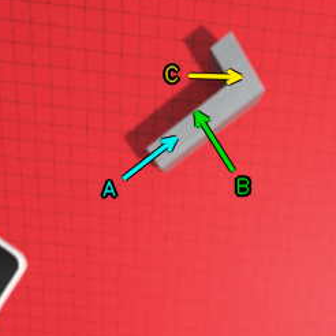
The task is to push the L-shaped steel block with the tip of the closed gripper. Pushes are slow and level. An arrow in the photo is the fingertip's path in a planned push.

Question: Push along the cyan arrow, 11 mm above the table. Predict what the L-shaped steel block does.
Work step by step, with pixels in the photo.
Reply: The push goes from (124, 177) to (174, 138).
In the photo, it goes mostly right.
The center of mass is at (209, 111).
The push's line passes through the center of mass.
Pushing right, through the center of mass, slides it with almost no turn.
Answer: It slides along with almost no turn.
